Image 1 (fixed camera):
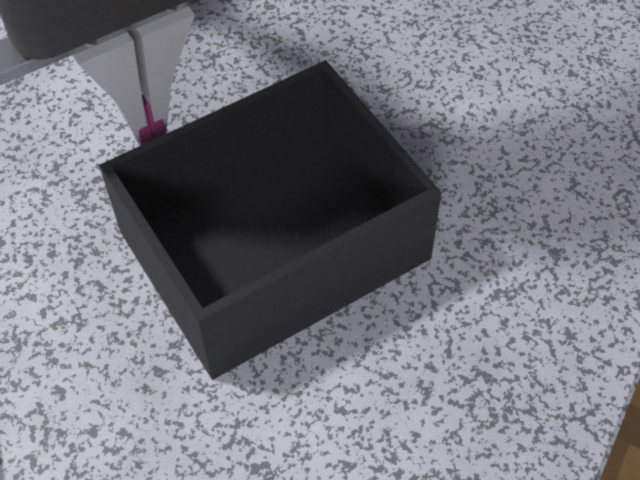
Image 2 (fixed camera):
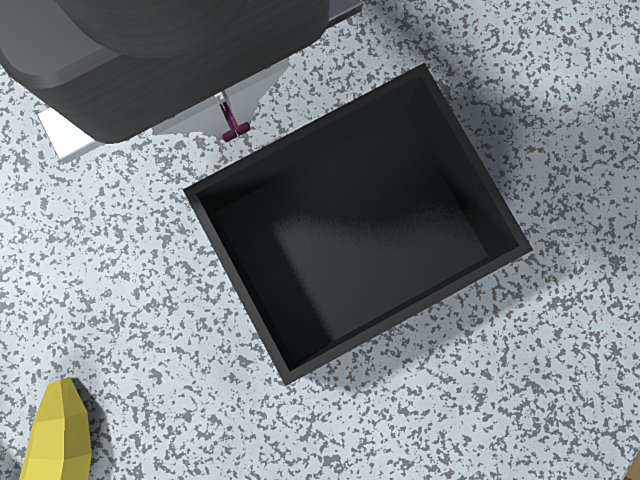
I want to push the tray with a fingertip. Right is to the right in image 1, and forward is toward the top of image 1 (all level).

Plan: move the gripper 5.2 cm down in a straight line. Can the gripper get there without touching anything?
No
